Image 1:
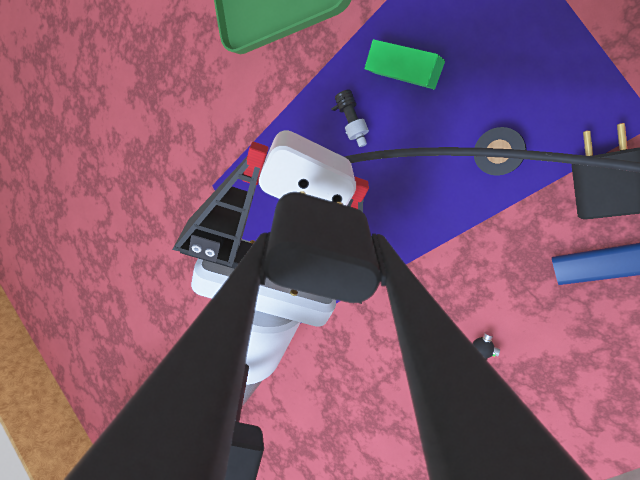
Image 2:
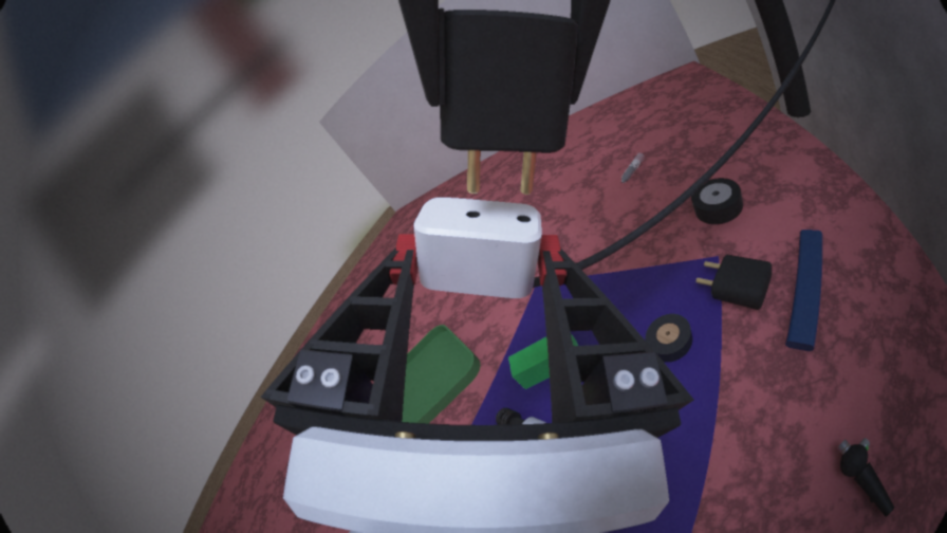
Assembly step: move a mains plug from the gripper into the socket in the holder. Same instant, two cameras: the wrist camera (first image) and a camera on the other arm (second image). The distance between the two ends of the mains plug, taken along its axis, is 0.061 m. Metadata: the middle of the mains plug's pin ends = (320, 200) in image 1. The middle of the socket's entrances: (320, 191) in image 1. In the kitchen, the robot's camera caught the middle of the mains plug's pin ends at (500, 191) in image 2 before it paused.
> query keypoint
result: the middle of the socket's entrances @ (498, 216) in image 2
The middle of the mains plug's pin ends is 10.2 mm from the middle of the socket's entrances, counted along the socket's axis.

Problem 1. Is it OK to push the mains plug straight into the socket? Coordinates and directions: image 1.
No. Turn the mains plug 9° clockwise, as seen from its rear end. Then slide it straight in.

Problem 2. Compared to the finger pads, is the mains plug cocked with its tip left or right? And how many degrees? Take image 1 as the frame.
0°

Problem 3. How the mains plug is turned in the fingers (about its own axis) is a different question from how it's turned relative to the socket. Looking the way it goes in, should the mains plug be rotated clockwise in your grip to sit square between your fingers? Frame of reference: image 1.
No
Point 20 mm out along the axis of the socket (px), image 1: (321, 209)
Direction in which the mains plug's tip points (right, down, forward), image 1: [-0.01, -0.52, 0.85]
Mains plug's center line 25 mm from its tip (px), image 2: (504, 123)
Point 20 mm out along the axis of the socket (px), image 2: (501, 166)
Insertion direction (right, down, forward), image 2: [-0.02, 0.79, 0.62]
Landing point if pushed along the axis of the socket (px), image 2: (498, 216)
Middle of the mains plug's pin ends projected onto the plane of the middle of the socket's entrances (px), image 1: (320, 191)
